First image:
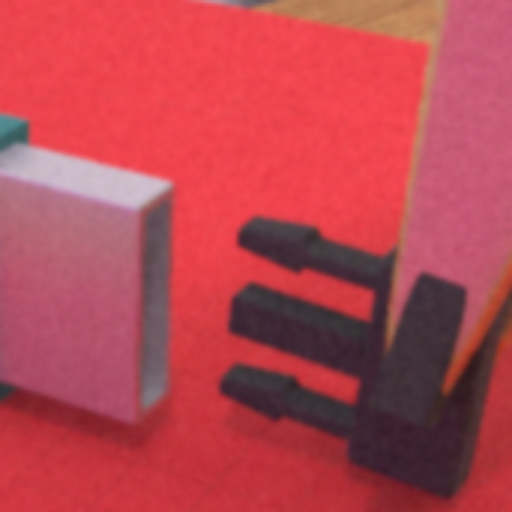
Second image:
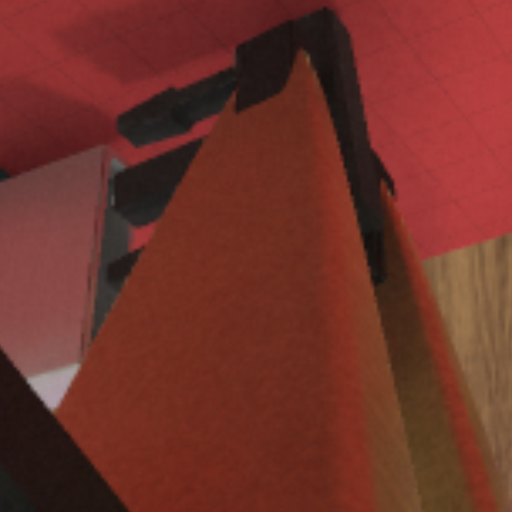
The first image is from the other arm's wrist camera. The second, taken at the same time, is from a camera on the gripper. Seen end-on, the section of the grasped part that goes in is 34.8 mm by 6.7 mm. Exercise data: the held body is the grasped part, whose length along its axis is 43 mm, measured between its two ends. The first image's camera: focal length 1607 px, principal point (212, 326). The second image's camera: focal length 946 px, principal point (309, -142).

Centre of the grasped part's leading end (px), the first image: (237, 306)
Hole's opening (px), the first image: (155, 306)
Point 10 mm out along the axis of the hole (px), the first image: (210, 322)
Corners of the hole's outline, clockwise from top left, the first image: (144, 214), (170, 196), (165, 390), (142, 412)
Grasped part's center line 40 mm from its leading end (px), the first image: (464, 385)
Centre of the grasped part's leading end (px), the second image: (123, 201)
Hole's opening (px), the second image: (113, 257)
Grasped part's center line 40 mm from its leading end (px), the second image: (338, 113)
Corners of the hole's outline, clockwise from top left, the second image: (111, 154), (134, 174), (117, 374), (88, 357)
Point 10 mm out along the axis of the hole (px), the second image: (163, 241)
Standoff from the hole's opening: 9.2 mm
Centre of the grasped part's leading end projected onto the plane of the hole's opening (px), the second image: (77, 217)
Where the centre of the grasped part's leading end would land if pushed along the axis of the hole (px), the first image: (188, 292)
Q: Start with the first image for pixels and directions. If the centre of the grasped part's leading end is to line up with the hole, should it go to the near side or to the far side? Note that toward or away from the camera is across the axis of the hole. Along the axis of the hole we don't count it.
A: Near side
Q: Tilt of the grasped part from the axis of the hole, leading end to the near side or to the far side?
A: Near side
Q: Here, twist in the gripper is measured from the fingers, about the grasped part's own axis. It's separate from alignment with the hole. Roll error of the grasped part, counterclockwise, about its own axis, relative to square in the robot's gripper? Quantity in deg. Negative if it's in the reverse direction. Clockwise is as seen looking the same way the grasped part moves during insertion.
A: 21
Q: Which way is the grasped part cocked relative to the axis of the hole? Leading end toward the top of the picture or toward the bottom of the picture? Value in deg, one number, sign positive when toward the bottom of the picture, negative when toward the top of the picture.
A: -3
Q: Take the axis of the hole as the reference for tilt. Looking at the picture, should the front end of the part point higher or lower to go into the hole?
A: lower
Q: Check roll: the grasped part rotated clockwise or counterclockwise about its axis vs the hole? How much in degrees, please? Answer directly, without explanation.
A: Clockwise, 1°
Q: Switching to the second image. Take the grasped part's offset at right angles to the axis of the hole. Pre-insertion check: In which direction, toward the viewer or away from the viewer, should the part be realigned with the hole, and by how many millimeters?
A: Away from the viewer, 7.8 mm
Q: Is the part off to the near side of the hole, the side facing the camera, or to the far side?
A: near
